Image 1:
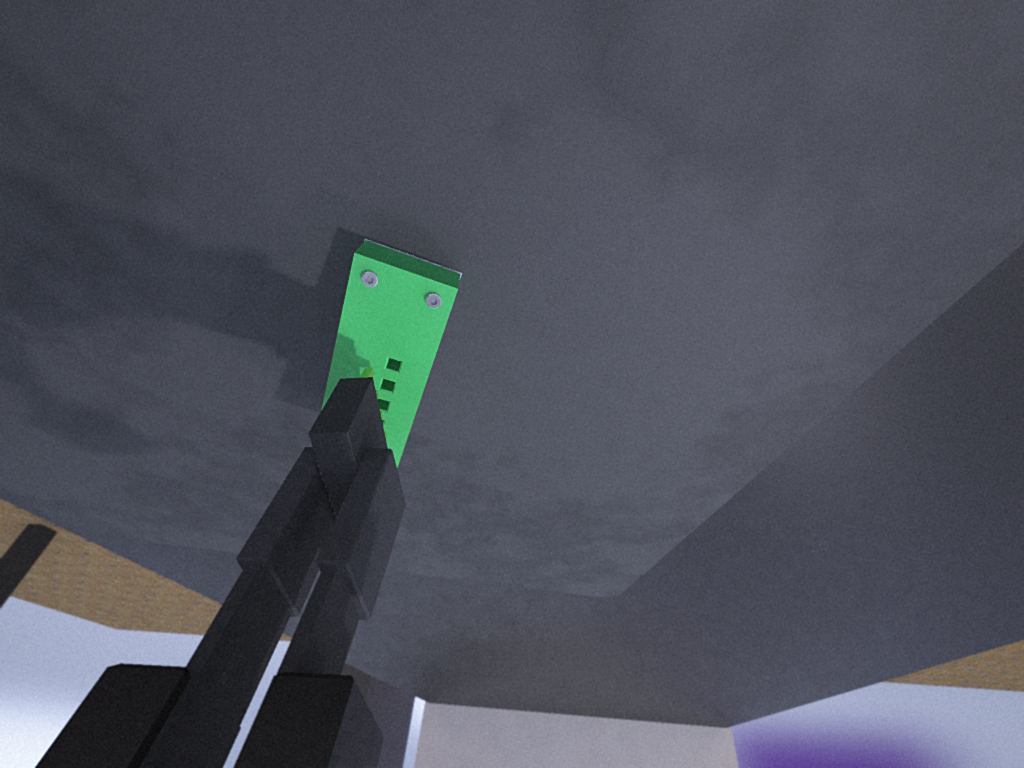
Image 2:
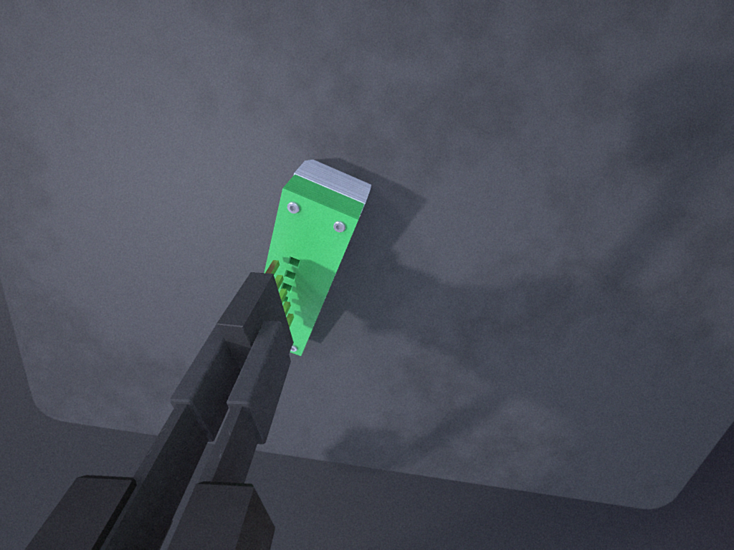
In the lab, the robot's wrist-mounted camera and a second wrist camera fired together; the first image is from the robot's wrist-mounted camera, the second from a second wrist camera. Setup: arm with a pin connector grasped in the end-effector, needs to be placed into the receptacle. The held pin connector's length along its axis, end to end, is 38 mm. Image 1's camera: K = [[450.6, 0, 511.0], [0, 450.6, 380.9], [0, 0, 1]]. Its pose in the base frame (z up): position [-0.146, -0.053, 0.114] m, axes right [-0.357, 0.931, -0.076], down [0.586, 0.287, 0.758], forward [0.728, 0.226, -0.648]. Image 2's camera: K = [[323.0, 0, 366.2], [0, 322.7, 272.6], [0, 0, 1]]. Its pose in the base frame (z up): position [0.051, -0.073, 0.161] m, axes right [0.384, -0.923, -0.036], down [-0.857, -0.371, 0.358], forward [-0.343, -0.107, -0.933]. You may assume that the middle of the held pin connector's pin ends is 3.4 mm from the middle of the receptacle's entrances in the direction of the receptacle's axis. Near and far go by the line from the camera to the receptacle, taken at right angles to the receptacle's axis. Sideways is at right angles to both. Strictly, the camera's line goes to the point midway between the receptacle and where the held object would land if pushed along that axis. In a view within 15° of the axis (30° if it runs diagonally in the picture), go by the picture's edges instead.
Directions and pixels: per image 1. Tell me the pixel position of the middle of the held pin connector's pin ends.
(378, 414)

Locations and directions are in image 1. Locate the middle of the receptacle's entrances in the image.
(381, 405)

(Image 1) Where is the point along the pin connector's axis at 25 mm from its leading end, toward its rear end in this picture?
(359, 465)

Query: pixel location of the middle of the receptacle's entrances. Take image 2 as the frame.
(286, 287)

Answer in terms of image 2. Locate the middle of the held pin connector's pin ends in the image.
(284, 290)

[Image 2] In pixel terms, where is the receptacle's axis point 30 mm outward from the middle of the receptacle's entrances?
(259, 338)

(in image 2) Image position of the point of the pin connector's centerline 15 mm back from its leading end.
(271, 315)

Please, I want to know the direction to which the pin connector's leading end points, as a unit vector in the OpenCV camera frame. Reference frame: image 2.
[0.16, -0.64, 0.75]

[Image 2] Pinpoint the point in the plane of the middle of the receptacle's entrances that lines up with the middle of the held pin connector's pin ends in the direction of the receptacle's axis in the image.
(287, 285)

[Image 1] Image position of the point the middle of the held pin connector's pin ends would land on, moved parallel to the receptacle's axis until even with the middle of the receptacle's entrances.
(381, 408)

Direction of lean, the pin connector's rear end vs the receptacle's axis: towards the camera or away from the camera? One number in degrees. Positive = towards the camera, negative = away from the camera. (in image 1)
2

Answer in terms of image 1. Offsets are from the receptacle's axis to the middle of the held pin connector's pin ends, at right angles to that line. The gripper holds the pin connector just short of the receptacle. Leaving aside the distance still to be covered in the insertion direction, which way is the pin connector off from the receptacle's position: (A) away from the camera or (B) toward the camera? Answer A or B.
A

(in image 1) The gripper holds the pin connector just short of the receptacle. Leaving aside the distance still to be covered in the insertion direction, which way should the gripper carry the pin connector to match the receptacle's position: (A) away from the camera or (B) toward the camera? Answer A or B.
B

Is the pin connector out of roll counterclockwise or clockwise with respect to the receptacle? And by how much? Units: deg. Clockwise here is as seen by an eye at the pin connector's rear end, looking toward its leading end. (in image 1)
Counterclockwise, 23°

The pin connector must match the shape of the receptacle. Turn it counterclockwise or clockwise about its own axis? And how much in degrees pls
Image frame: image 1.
Clockwise, 23°

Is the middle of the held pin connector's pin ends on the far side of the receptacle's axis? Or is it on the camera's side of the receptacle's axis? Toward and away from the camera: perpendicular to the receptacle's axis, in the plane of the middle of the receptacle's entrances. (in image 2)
Camera's side

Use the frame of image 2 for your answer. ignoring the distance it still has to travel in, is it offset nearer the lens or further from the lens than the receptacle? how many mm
nearer the lens, 1.3 mm
